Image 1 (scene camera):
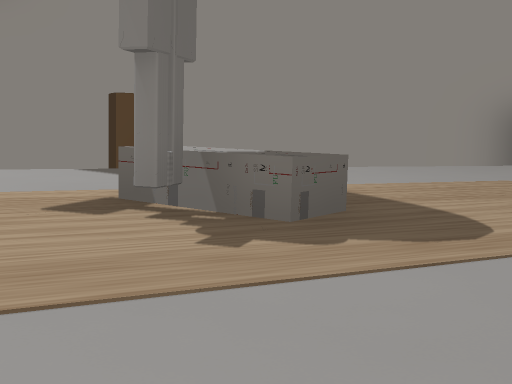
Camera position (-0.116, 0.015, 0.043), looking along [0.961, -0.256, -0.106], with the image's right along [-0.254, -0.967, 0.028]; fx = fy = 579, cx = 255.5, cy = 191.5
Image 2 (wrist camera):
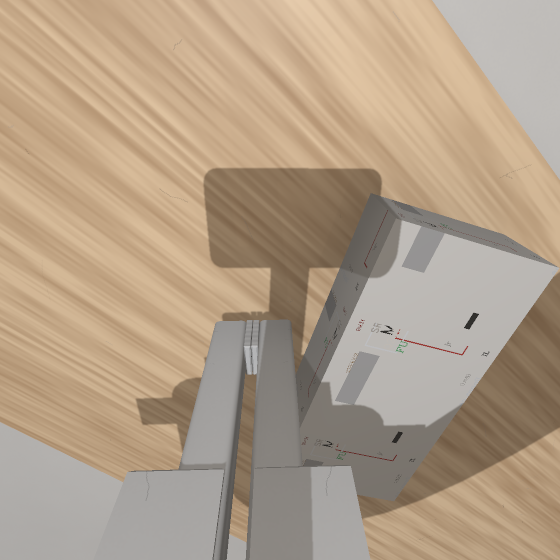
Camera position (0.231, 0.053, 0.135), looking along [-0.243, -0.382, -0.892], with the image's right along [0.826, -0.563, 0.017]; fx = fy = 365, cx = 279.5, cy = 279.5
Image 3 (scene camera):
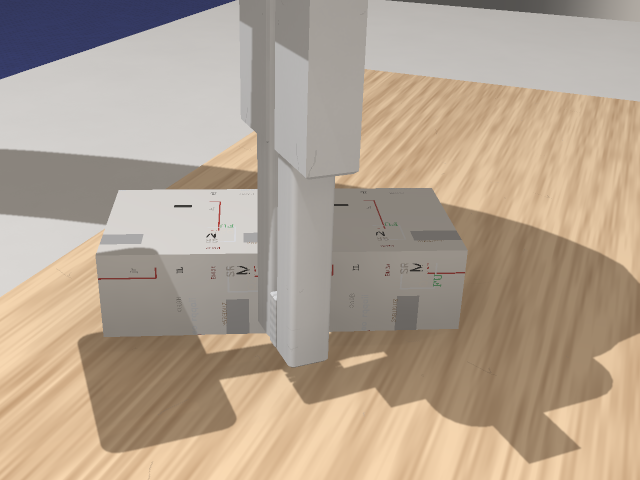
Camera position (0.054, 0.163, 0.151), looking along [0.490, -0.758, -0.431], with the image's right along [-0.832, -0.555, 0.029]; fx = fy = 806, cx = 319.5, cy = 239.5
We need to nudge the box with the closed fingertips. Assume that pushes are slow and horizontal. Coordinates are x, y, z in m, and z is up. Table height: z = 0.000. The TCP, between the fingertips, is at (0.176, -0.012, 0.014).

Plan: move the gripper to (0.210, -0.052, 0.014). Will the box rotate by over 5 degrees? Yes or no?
No

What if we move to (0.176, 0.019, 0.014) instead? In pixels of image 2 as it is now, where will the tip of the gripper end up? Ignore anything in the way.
(204, 276)
